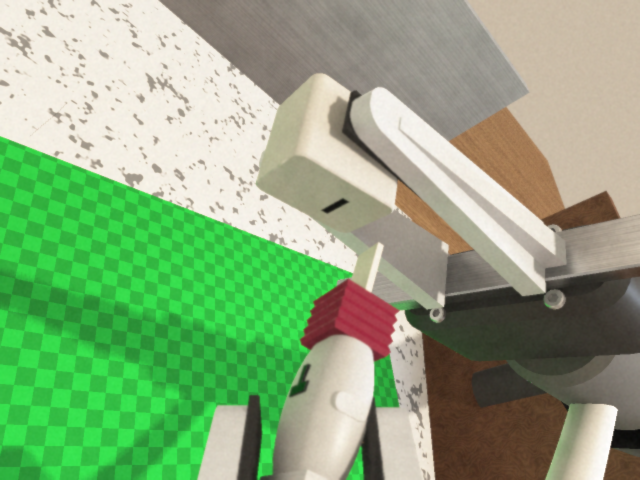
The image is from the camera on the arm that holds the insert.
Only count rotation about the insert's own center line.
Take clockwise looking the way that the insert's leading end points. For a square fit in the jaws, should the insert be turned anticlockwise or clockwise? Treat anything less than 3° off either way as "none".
Anticlockwise
